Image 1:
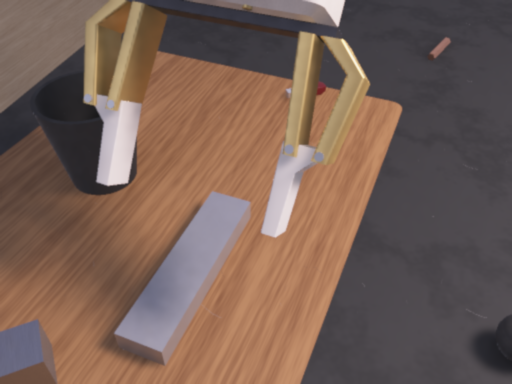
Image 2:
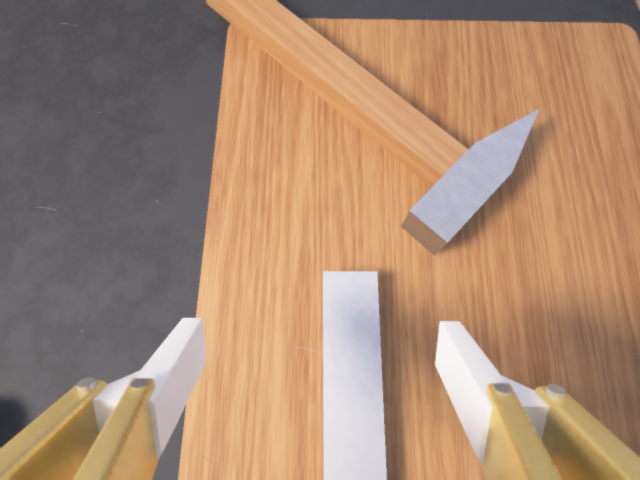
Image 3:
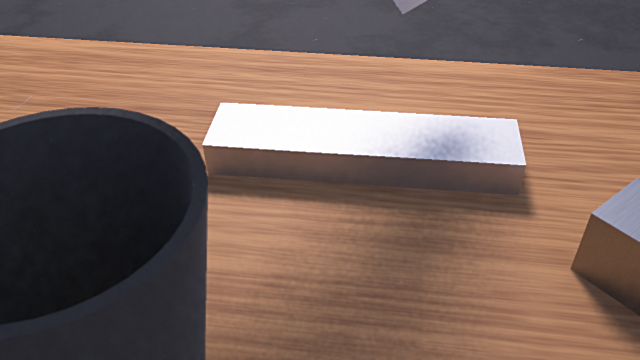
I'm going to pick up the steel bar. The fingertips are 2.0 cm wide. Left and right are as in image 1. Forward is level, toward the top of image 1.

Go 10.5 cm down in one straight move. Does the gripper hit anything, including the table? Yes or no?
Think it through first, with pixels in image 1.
Path of the gripper's tip: (188, 205) to (202, 314)
Height above the table: 9.6 cm to -0.9 cm
After 9.2 cm, a finger hits the table at (141, 274).
Answer: Yes
